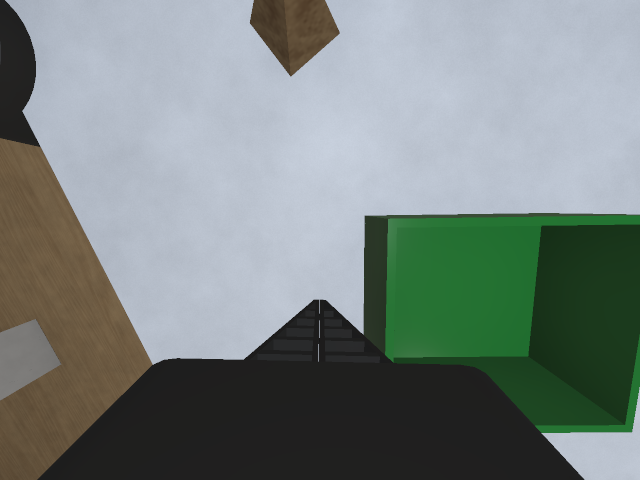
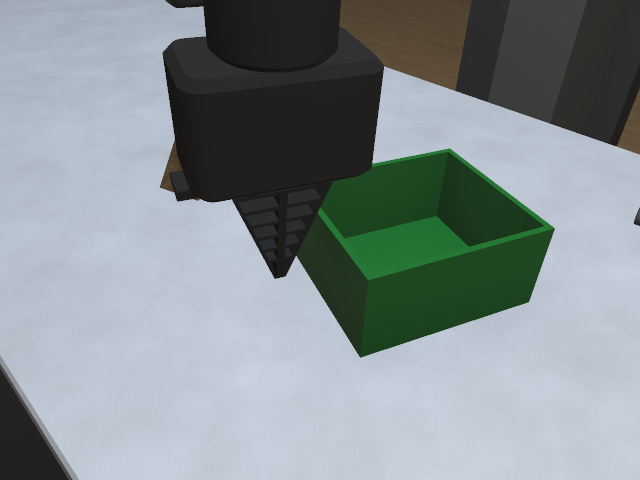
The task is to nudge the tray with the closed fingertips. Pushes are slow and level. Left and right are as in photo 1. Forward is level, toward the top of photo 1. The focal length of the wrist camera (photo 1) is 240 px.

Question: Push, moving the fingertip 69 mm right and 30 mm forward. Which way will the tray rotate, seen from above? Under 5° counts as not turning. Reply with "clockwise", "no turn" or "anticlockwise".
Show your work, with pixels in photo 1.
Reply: The push goes from (319, 313) to (444, 261).
In photo 1, it goes mostly right.
The center of mass is at (469, 301). Projected to the push's height, it's at (483, 310).
The push's line passes above the center of mass.
Pushing right, above the center of mass, turns it clockwise.
Answer: clockwise
